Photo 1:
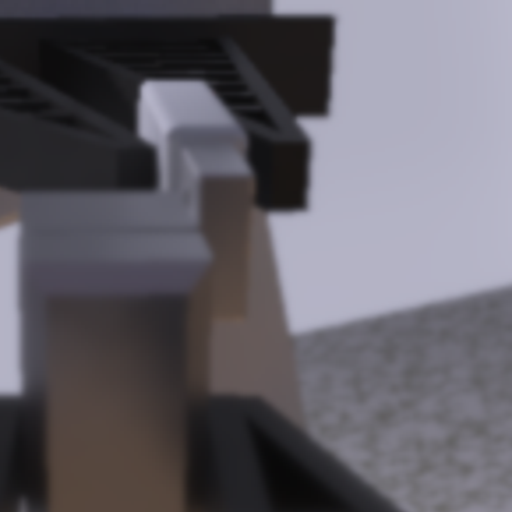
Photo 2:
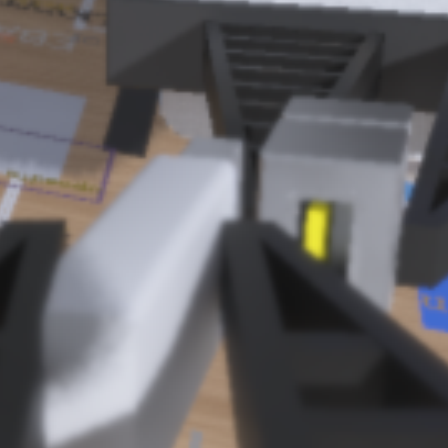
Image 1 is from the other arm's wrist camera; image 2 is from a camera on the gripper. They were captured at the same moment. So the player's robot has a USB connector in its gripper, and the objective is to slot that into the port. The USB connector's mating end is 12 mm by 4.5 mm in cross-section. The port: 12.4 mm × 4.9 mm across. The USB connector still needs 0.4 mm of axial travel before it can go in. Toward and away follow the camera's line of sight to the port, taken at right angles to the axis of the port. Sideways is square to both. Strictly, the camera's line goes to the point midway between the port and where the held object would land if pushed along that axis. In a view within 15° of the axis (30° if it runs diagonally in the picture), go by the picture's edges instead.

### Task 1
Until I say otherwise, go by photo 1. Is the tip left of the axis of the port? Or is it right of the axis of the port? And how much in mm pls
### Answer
right, 10.8 mm
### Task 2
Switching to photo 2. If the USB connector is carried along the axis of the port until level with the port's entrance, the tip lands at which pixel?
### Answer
(216,202)
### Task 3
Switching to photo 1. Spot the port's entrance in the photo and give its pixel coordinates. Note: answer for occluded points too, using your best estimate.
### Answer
(100,314)
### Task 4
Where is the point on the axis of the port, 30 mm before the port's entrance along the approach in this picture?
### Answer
(87,231)
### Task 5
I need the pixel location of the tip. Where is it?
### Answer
(222,249)
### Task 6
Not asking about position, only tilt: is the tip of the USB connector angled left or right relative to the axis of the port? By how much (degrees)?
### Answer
0 degrees
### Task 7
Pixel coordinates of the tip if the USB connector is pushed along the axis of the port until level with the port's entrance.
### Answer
(223,250)
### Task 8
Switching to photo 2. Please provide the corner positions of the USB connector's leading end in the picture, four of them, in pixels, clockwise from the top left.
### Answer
(192,136), (243,139), (237,269), (188,264)
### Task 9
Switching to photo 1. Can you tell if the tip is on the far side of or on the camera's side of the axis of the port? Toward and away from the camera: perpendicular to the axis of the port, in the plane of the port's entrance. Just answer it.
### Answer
camera's side
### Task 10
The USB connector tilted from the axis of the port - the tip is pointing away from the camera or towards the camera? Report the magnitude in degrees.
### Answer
away, 2 degrees
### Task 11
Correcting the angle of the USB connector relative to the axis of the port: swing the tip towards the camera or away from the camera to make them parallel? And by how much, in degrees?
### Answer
towards, 2 degrees
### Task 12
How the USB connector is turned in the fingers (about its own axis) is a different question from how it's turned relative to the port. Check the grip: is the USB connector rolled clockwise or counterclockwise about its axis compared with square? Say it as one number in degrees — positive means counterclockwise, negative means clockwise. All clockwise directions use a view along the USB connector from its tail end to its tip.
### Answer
-1
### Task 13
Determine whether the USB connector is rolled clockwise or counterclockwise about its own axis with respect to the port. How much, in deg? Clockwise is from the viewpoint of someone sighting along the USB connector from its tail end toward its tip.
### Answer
counterclockwise, 1 degree
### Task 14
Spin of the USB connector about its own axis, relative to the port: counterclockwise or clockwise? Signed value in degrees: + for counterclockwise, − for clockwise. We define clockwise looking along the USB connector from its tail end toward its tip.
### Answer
1
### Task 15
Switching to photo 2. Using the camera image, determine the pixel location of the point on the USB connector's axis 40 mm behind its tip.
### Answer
(103,381)
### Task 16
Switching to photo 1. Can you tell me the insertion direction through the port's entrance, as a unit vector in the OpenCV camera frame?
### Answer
[0.05, 0.39, -0.92]
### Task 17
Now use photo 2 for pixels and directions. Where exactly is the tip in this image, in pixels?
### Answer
(215,203)
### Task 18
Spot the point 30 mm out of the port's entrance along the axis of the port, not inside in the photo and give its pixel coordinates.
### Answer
(272,417)
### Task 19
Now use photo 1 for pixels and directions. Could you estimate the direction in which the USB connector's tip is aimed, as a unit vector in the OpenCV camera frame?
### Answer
[0.07, 0.43, -0.90]
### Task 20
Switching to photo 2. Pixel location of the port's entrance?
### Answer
(321,265)
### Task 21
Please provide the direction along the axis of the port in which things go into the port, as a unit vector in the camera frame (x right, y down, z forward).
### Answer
[0.23, -0.38, 0.90]
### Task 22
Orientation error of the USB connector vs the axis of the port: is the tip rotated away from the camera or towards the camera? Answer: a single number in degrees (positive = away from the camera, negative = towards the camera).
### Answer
2
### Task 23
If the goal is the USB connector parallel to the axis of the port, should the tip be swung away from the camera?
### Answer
no
